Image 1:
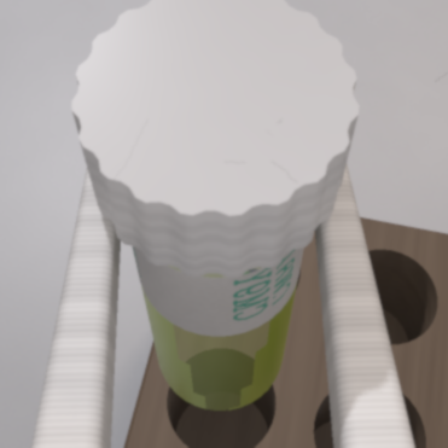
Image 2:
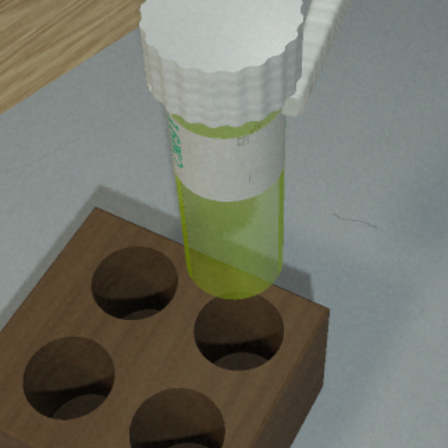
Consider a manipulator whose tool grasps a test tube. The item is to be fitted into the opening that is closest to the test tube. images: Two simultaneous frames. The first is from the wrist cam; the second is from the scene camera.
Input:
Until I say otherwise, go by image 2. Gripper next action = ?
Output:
It's lined up and straight, so guide it straight in.
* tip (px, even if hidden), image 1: (220, 348)
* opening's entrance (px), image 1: (221, 401)
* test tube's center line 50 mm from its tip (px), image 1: (218, 228)
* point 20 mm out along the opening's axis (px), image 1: (220, 374)
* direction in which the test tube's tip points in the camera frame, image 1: [0.01, 0.53, 0.85]
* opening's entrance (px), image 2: (238, 330)
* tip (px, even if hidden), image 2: (234, 259)
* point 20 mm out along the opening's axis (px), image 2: (236, 292)
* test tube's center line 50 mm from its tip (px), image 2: (227, 127)
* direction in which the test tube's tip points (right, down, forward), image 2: [0.04, 0.59, 0.81]
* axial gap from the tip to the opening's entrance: 35.8 mm
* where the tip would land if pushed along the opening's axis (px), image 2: (238, 331)
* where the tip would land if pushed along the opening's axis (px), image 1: (221, 399)
